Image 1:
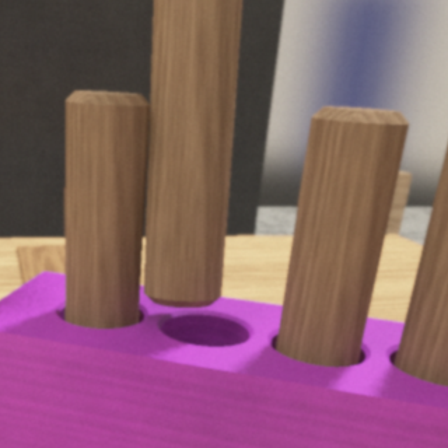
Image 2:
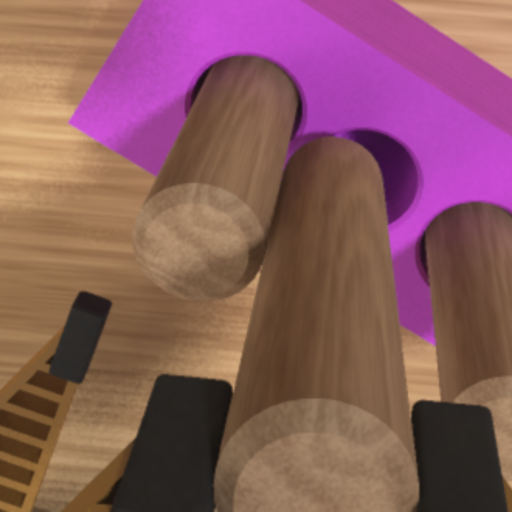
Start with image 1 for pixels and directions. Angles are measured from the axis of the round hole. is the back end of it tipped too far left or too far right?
left

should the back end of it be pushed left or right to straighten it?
right

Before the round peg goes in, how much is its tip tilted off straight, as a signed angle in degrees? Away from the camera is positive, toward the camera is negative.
-8°

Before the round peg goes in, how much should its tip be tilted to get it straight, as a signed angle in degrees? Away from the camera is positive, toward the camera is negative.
+8°

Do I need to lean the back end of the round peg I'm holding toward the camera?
Yes.

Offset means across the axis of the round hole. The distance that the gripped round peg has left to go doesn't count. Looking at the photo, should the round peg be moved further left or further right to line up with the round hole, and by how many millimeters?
Further right, 6 mm

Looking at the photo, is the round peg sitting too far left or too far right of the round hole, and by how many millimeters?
Too far left, 6 mm
